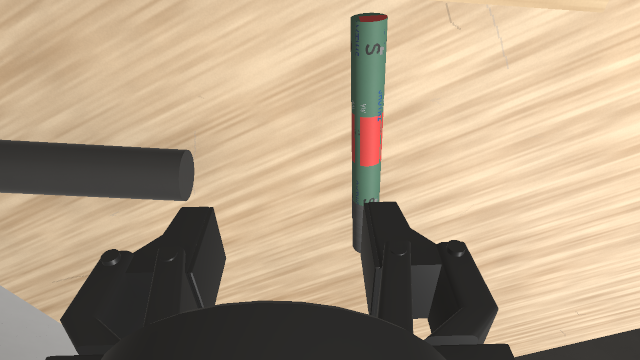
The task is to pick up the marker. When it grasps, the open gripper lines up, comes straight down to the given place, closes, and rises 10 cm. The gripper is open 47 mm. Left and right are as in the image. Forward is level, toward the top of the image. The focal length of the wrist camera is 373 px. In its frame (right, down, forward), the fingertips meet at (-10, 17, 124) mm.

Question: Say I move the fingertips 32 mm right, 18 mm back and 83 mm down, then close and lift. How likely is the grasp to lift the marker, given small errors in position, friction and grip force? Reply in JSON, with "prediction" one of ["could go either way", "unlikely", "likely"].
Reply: {"prediction": "likely"}

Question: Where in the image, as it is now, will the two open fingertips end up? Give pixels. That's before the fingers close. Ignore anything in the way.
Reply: (315, 148) and (402, 145)

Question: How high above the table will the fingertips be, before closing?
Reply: 6 mm

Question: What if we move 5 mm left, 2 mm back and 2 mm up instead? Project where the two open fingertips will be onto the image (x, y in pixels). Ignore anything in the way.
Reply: (206, 241) and (348, 237)

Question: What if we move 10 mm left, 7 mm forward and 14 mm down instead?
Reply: (197, 190) and (331, 186)
